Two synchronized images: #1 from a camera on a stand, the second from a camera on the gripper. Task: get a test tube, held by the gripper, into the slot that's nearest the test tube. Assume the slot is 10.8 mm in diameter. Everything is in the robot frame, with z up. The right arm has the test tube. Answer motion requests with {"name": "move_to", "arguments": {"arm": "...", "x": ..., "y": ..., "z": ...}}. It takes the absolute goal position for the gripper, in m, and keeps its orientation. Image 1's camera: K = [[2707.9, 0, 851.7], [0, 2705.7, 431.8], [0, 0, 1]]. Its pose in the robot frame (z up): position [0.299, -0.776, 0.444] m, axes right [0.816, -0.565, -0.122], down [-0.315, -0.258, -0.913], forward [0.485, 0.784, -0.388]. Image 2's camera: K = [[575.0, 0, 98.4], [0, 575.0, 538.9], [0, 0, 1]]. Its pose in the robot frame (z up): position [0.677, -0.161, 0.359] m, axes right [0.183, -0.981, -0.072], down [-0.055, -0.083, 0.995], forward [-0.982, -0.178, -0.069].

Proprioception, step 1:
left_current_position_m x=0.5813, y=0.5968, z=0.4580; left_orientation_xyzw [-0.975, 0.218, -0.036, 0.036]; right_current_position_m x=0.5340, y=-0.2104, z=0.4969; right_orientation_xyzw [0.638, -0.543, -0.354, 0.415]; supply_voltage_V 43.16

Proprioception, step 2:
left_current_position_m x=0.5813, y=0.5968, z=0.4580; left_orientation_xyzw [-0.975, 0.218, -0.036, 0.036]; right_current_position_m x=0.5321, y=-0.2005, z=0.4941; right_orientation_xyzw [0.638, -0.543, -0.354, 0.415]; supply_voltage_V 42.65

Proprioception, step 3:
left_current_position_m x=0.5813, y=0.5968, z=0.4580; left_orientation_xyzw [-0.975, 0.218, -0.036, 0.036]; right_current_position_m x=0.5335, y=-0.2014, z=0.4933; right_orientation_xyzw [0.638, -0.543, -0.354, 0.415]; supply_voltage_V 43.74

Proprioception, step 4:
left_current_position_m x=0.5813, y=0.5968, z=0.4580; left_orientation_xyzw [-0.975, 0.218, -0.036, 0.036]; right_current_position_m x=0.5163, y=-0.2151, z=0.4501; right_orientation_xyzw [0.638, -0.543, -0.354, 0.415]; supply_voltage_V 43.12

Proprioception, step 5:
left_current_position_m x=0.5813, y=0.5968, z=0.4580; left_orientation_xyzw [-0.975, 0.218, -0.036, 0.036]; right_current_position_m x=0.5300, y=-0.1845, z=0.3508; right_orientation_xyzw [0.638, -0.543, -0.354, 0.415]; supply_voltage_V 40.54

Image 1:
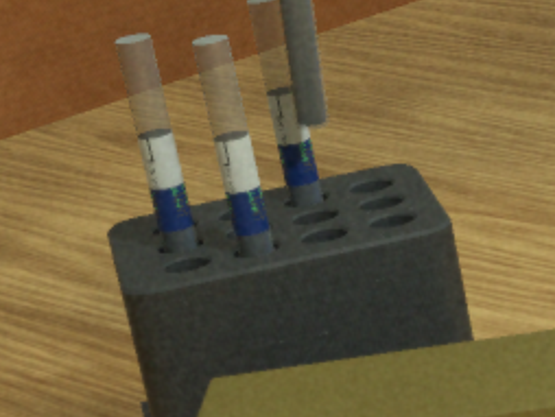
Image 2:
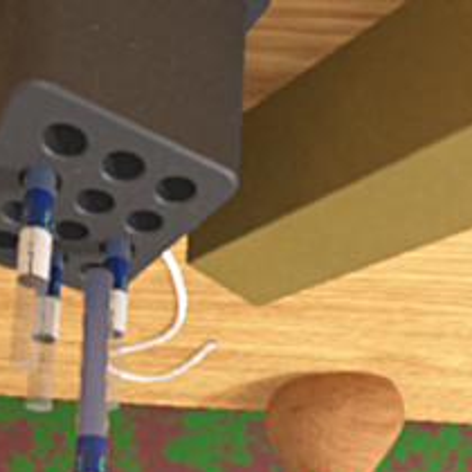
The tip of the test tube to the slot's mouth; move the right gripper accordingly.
{"name": "move_to", "arguments": {"arm": "right", "x": 0.5267, "y": -0.1824, "z": 0.3286}}
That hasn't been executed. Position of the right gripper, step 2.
x=0.5321, y=-0.2005, z=0.4941
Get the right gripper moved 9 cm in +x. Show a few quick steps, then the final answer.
Now at x=0.5300, y=-0.1845, z=0.3508
Move by x=0.0900, y=0.0000, z=0.0000
x: 0.5300 + 0.0900 = 0.6200
y: -0.1845 + 0.0000 = -0.1845
z: 0.3508 + 0.0000 = 0.3508
=> {"name": "move_to", "arguments": {"arm": "right", "x": 0.6200, "y": -0.1845, "z": 0.3508}}
